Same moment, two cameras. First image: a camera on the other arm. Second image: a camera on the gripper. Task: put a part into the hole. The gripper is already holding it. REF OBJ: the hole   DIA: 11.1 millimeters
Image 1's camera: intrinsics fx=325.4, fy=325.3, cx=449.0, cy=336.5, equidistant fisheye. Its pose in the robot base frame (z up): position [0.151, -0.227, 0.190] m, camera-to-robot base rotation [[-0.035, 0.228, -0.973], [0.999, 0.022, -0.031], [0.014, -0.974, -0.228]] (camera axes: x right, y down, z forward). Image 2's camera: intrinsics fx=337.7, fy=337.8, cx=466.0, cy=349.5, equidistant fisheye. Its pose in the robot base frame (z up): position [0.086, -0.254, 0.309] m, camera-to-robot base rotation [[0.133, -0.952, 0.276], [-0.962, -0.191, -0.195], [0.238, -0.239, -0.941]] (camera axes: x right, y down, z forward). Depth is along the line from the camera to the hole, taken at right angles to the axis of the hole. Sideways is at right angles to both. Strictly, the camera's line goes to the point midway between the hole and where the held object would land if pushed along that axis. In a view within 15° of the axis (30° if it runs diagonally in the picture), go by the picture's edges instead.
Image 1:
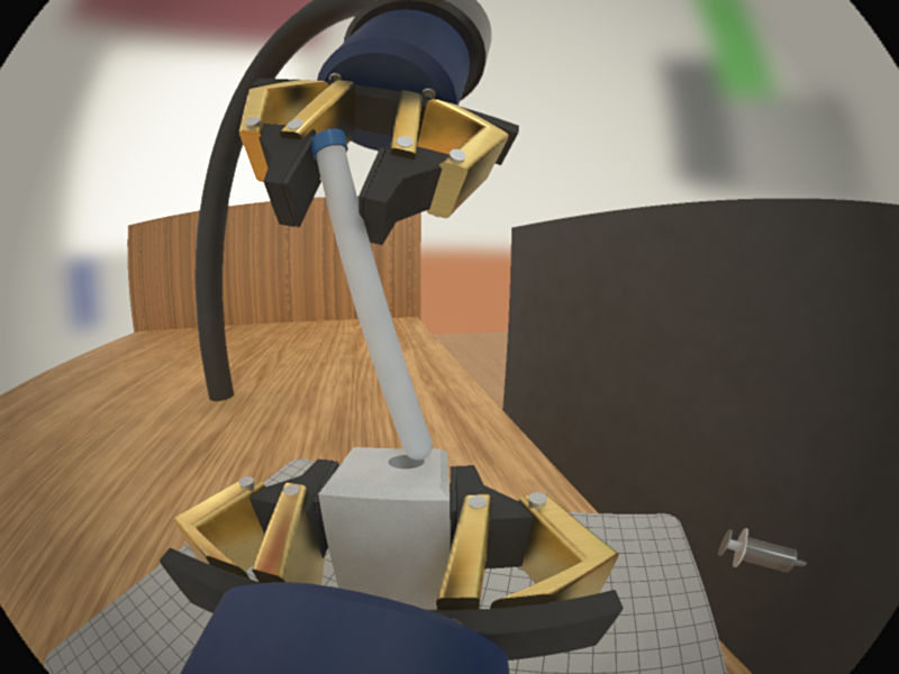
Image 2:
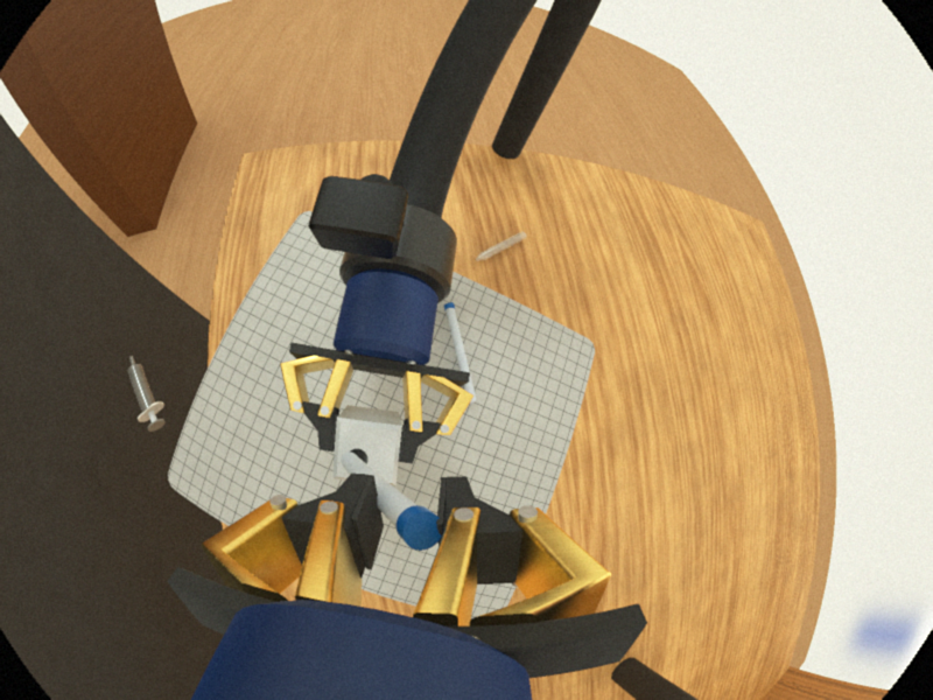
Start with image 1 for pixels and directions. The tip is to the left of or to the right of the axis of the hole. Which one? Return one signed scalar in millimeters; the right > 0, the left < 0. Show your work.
Tip at (422, 457), hole at (406, 461)
Gap along the axis ≈ 1.3 mm
Pushed straight in, it lands at (422, 461)
Its miss has a component of 16.0 px to the right
Scale that way ≈ 3.29 px/mm
Offset = 16.0 / 3.29 = 4.9 mm
So: 4.9

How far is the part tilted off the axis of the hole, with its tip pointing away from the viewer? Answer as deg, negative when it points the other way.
6

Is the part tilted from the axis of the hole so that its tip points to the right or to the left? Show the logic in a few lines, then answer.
Tip at (422, 457)
50 mm back along its center line: (368, 296)
If it were straight, that would be at (419, 289)
The difference has a component of 50.0 px to the left
At about 3.57 px/mm, that's 50.0 / 3.57 = 14.0 mm
Its tail end leans asin(14.0 / 50) = 16° that way, so its tip points to the right
So: Right
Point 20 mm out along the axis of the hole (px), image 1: (403, 398)
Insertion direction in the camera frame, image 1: [0.01, 1.00, 0.02]
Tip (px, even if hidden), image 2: (347, 459)
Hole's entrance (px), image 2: (357, 458)
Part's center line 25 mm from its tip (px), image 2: (357, 469)
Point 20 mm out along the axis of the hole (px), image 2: (354, 471)
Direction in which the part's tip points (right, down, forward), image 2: [-0.50, 0.12, 0.86]
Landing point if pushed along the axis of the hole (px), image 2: (348, 458)
